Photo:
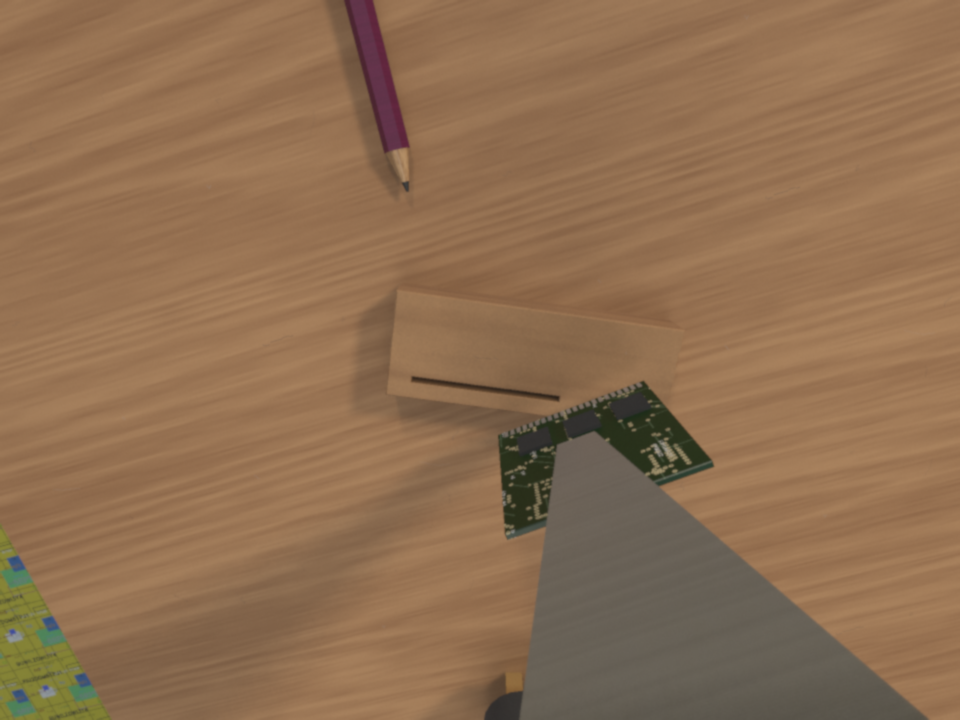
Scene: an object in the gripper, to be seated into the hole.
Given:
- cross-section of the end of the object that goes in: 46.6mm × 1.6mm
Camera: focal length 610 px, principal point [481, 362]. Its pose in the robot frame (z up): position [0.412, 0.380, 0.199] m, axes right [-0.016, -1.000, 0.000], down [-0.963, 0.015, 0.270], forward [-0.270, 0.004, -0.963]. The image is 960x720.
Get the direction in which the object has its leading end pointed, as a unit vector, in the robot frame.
[0.00, 0.00, -1.00]
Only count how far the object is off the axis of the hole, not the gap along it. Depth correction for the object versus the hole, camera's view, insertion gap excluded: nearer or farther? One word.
nearer
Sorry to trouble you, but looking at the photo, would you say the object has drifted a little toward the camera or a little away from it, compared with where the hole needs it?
away
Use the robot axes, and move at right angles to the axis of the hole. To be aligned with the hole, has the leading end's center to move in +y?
Yes
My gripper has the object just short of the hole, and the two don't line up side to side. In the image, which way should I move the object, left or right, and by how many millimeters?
Left, 24 mm
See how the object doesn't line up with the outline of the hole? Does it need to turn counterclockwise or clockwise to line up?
clockwise
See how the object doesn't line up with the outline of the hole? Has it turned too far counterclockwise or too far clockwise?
counterclockwise
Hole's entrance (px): [485, 389]
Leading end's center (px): [570, 410]
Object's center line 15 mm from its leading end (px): [578, 428]
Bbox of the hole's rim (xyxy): [411, 376, 559, 402]
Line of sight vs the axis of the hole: 18°
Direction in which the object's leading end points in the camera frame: [0.00, -0.27, 0.96]
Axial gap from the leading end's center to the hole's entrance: 0.8 cm
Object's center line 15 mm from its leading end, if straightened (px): [578, 428]
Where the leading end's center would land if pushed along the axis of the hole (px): [566, 400]
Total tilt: 0°
